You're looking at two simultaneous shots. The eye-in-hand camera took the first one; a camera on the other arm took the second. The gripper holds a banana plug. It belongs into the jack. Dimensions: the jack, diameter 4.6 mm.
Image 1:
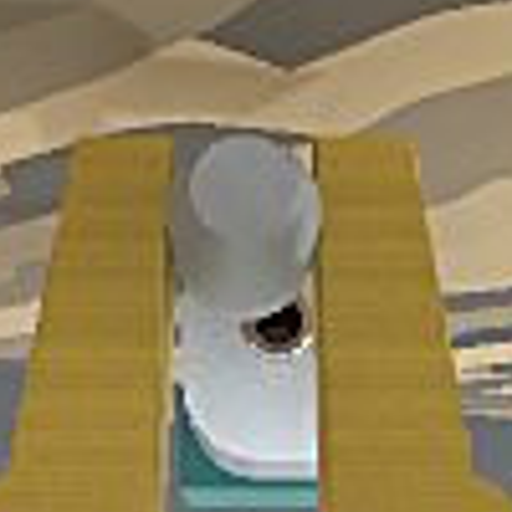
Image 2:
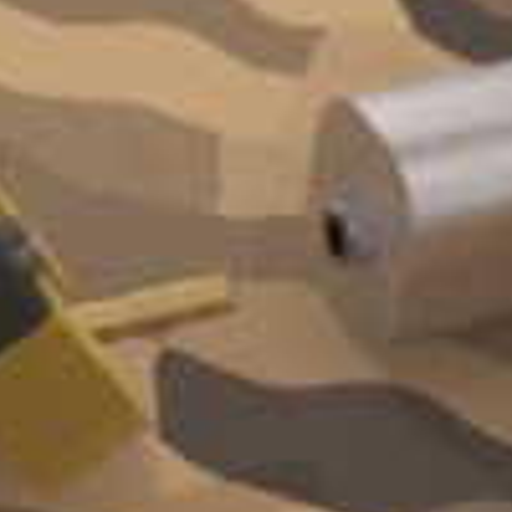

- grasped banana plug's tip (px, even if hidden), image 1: (243, 290)
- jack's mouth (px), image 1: (278, 320)
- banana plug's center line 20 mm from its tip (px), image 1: (243, 246)
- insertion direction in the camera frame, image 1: [0.00, 0.28, 0.96]
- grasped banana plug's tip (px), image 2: (229, 292)
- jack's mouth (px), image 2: (336, 238)
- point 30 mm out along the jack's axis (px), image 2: (54, 306)
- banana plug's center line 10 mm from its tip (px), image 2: (134, 315)
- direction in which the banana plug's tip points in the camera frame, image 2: [0.88, -0.25, 0.40]
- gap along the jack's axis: 13.3 mm
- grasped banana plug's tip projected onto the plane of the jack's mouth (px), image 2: (350, 262)
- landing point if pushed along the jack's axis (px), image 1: (243, 315)
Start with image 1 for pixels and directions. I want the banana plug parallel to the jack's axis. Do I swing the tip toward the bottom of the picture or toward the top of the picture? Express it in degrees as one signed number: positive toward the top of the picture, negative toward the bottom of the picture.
-1
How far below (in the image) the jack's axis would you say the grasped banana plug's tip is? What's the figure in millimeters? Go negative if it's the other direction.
-0.5
